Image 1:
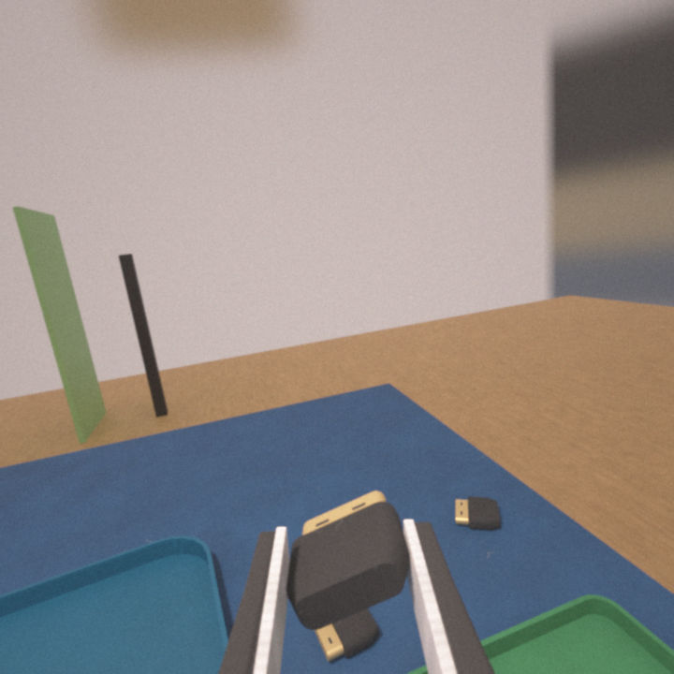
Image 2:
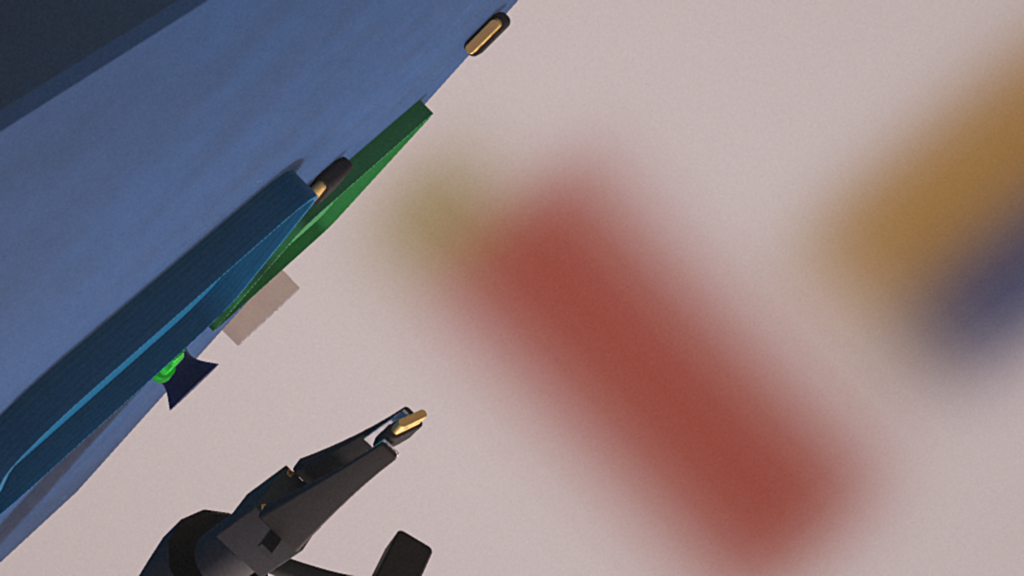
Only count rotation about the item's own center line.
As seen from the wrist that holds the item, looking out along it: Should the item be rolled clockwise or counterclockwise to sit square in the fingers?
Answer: clockwise
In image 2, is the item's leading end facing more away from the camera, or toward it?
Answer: toward
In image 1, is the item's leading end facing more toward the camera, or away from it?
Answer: away
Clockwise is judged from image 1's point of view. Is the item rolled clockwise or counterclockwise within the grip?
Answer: counterclockwise
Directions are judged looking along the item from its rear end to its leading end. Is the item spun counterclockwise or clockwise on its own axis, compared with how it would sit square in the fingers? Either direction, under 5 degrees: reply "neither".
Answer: counterclockwise
